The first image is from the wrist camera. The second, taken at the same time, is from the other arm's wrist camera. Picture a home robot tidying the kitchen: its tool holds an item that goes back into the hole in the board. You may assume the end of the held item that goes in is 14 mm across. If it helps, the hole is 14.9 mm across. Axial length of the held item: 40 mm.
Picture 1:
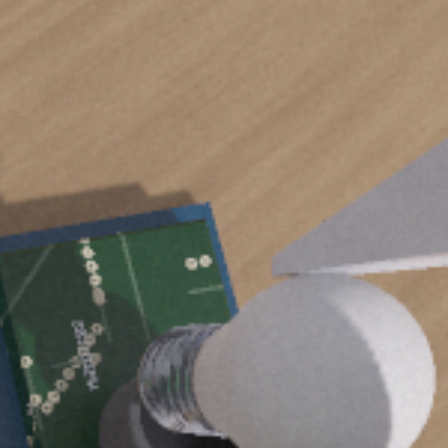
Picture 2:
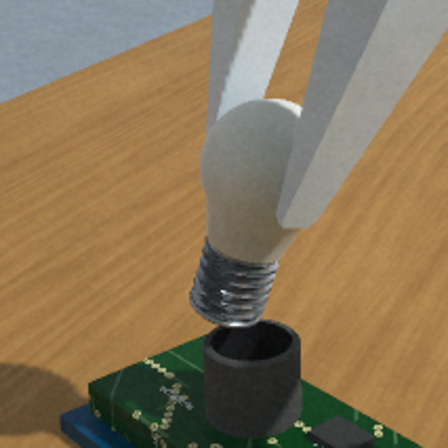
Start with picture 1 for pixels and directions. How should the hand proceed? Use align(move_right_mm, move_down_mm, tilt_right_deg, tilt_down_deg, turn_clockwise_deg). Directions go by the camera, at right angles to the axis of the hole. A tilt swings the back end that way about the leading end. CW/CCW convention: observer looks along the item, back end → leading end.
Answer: align(3.4, 3.6, -13, -12, 0)

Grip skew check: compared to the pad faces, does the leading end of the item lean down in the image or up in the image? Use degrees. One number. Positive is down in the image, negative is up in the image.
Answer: 0
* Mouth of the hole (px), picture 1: (195, 416)
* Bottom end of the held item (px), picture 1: (183, 379)
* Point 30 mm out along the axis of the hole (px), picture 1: (282, 365)
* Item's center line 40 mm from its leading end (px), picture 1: (387, 379)
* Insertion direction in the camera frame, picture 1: [-0.15, 0.22, 0.97]
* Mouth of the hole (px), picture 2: (251, 340)
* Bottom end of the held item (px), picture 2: (225, 307)
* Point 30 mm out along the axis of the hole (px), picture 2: (247, 186)
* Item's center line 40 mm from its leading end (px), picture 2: (286, 108)
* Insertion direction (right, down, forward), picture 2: [0.00, 0.92, 0.39]
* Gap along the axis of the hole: 6 mm
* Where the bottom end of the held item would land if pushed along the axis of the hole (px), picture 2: (226, 336)
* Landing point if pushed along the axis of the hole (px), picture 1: (169, 389)

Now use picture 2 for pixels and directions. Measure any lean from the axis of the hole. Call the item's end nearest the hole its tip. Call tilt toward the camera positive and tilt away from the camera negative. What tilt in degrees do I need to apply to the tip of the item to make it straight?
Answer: +5°

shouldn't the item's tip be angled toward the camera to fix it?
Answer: yes
